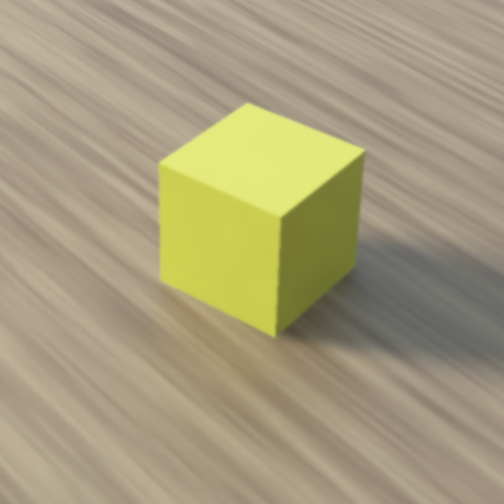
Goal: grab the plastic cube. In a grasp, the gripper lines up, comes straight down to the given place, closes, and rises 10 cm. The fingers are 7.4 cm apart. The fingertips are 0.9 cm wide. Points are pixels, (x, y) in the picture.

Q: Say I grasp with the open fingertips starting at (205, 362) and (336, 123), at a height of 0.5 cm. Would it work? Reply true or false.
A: true
